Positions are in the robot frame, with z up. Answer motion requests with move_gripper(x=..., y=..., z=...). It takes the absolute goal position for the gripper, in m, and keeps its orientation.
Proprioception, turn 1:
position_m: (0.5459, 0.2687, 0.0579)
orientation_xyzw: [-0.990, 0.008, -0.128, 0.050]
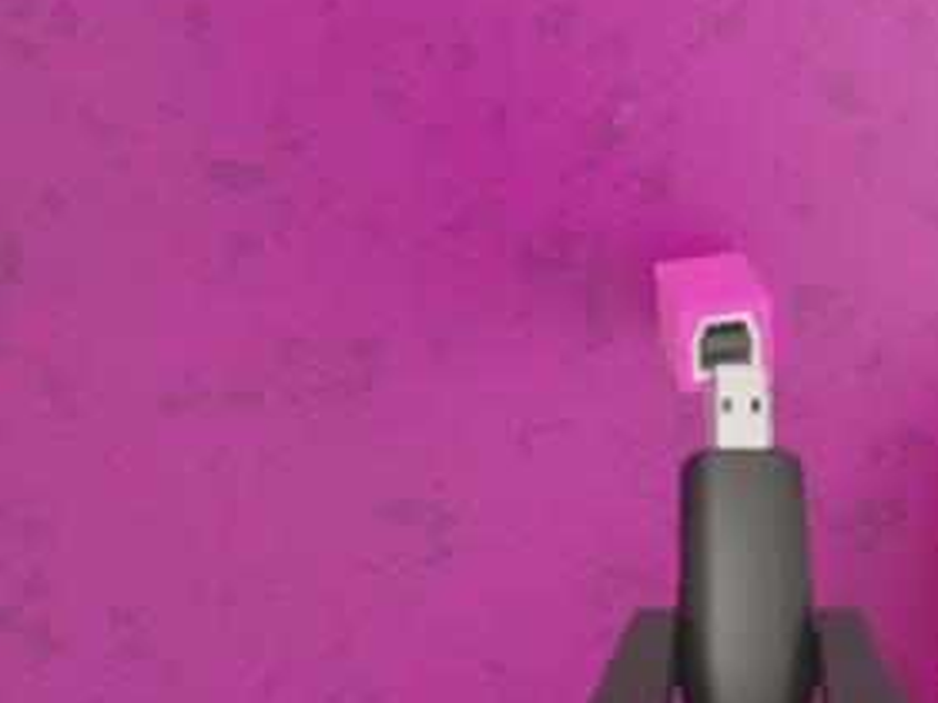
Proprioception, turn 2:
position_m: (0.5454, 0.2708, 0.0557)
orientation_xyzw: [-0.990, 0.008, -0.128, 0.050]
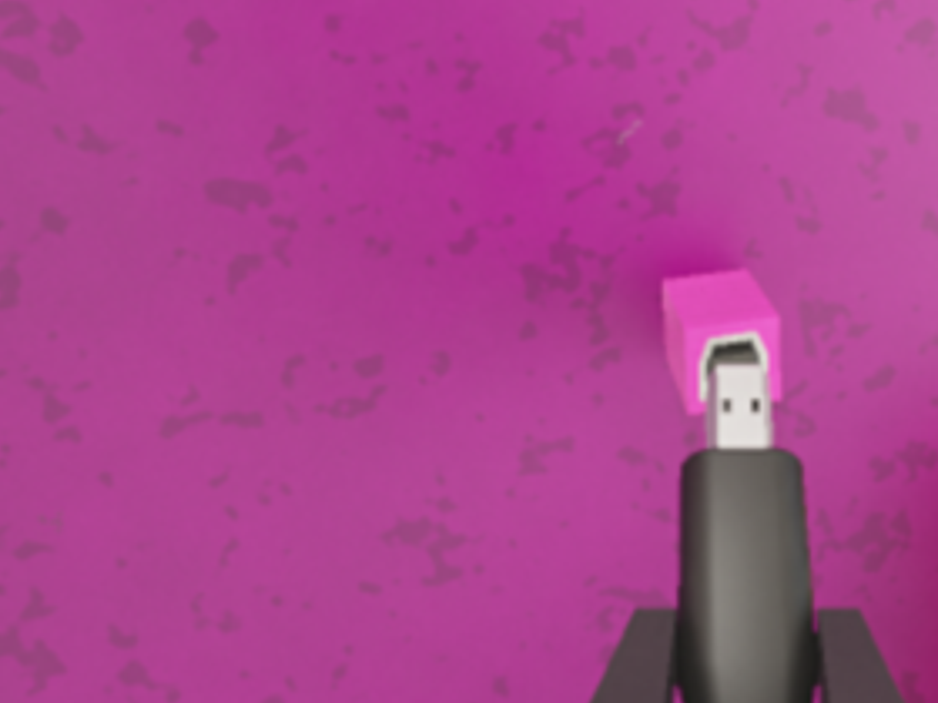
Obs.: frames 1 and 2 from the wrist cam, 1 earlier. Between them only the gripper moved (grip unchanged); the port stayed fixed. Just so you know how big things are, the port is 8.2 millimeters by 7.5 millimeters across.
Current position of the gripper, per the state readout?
(0.5454, 0.2708, 0.0557)
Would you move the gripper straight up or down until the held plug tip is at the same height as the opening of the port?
move_gripper(x=0.5454, y=0.2708, z=0.0438)
